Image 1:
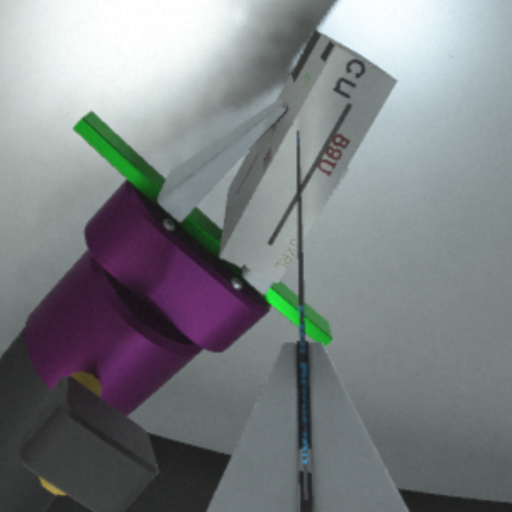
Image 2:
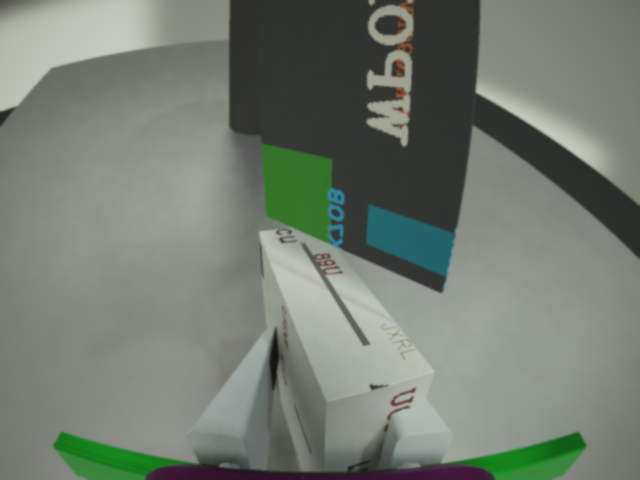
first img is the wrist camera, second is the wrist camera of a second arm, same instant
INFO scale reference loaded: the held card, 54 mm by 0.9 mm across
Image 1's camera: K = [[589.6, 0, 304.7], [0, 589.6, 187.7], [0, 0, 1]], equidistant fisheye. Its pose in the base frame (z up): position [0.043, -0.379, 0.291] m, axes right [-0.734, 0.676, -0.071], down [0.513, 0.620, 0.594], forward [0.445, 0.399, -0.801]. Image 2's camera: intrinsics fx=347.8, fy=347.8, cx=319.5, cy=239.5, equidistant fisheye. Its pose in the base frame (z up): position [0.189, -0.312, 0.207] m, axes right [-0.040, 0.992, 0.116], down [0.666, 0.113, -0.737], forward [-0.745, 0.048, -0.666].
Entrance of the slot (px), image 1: (308, 176)
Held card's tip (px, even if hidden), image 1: (299, 214)
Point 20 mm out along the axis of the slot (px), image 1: (313, 198)
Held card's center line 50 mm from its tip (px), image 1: (301, 304)
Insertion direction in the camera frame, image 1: [-0.08, -0.34, 0.94]
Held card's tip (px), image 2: (340, 248)
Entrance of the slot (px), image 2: (327, 282)
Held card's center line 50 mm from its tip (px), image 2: (344, 23)
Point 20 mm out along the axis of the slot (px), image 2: (328, 213)
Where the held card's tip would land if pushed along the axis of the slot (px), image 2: (338, 298)
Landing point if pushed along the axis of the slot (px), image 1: (296, 198)

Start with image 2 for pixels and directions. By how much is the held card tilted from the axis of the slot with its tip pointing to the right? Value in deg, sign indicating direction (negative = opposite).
0.4

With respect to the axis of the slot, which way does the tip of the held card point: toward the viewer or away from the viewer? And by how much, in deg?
Away, 4.2°

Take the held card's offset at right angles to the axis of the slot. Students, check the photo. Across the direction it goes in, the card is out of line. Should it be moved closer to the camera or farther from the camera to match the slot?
Farther

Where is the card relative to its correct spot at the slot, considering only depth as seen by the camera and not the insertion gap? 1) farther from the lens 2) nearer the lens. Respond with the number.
2

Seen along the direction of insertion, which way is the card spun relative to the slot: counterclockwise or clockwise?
It's spun counterclockwise.

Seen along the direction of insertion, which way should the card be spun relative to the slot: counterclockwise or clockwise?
It should be spun clockwise.

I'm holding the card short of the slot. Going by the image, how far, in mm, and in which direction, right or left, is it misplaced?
3.0 mm, right

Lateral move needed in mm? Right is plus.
-3.0 mm
